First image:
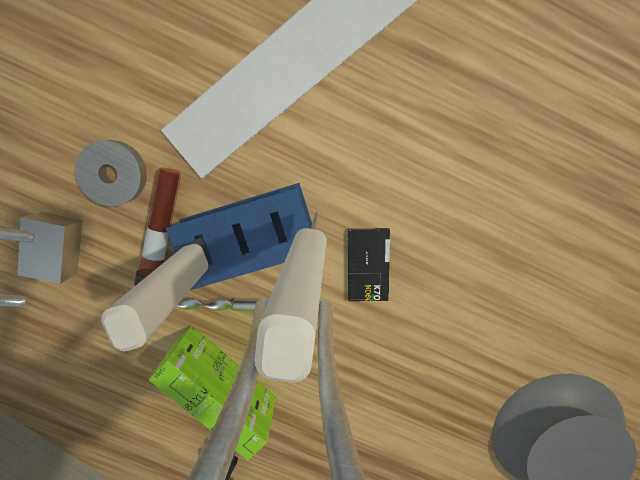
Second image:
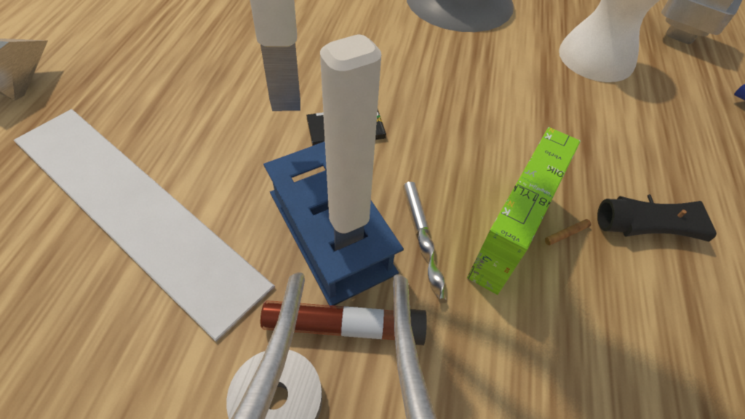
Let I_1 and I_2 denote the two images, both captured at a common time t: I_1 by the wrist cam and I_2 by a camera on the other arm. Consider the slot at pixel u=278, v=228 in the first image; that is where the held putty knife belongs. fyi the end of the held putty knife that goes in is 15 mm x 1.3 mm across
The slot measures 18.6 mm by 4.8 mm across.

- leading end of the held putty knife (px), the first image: (315, 225)
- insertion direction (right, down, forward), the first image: [0.01, -0.23, 0.97]
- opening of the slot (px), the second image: (308, 172)
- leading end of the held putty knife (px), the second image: (286, 110)
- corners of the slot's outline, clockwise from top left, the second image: (290, 175), (322, 163), (326, 169), (294, 182)
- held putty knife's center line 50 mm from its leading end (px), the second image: (275, 22)
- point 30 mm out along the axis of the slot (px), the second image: (304, 132)
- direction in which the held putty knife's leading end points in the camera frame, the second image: [-0.07, 0.55, 0.83]
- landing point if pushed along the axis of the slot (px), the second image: (291, 144)
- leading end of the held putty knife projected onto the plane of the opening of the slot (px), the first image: (316, 216)
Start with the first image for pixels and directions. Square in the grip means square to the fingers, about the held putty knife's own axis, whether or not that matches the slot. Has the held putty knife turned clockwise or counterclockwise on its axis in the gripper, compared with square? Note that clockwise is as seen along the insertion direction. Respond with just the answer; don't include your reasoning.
clockwise
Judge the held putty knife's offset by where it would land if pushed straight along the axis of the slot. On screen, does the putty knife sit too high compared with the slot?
Yes
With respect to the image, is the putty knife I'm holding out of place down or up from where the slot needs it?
up
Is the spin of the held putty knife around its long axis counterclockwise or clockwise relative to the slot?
clockwise
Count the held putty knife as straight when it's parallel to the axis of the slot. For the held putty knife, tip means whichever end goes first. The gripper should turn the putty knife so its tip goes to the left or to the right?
So the tip goes to the left.
